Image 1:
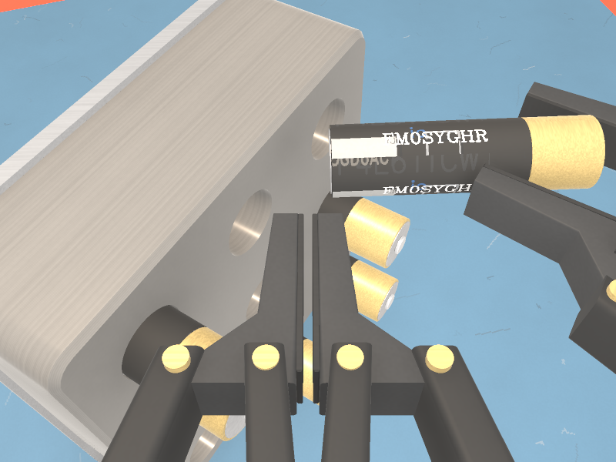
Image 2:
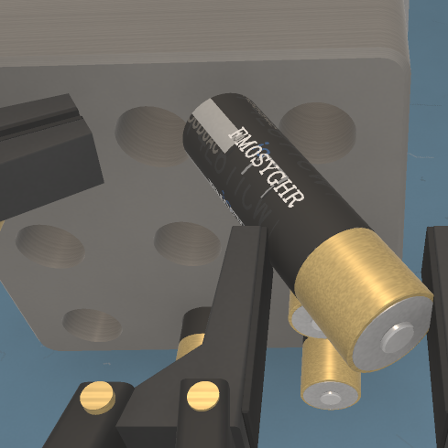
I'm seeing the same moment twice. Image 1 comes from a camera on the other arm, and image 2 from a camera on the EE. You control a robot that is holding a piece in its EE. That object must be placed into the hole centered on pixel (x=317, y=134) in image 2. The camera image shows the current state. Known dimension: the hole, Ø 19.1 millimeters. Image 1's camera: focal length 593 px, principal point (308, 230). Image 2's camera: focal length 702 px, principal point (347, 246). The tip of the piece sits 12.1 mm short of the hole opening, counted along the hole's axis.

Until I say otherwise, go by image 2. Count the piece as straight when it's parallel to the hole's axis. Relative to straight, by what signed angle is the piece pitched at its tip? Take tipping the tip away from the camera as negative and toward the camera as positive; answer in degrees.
-8°
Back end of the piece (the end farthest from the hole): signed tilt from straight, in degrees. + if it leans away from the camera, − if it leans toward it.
-8°
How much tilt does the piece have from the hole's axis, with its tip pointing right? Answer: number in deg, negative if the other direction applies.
-32
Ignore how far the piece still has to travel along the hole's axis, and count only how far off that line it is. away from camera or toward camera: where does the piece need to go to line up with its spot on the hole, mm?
away from camera, 7.9 mm
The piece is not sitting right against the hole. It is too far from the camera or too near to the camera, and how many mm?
Too near to the camera, by 7.9 mm.
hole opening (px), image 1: (328, 129)
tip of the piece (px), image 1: (329, 161)
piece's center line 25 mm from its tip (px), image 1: (428, 157)
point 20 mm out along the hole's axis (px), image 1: (389, 155)
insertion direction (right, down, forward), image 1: [-0.85, -0.42, 0.32]
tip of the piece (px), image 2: (221, 129)
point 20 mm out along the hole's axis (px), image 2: (314, 192)
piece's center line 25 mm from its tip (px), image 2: (277, 195)
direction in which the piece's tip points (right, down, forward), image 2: [-0.54, -0.62, 0.57]
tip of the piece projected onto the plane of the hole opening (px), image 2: (227, 95)
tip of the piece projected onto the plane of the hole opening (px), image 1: (289, 143)
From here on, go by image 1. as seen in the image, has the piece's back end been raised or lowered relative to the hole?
it's been raised.
